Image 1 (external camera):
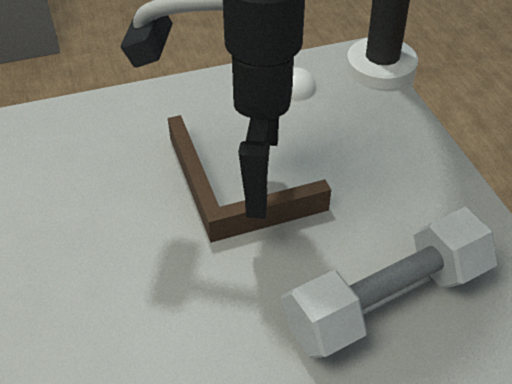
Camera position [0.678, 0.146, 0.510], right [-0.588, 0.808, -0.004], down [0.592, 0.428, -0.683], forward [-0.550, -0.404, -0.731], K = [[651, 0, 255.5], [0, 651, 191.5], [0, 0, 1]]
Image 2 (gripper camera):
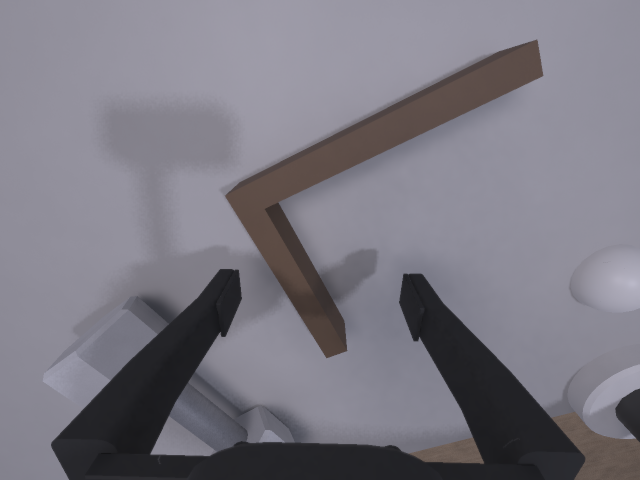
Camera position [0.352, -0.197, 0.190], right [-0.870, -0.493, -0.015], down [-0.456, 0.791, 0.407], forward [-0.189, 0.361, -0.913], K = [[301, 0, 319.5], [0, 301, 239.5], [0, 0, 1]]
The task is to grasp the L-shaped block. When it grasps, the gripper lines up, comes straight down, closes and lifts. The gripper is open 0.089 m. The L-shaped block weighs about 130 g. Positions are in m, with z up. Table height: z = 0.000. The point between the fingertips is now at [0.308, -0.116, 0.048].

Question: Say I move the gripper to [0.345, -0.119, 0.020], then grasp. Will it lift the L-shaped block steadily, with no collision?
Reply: Yes

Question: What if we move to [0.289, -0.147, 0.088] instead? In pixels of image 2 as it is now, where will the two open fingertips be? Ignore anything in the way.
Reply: [290, 302] and [507, 307]

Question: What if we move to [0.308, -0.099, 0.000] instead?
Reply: [247, 266] and [371, 269]

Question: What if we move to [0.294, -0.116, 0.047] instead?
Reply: [264, 294] and [421, 298]

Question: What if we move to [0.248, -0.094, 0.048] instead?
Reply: [315, 352] and [459, 355]

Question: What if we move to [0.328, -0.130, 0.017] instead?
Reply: [232, 227] and [376, 230]

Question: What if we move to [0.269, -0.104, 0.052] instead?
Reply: [292, 332] and [445, 336]

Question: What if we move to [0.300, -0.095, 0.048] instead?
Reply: [238, 317] and [390, 321]

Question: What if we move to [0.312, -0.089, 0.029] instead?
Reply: [225, 297] and [364, 300]
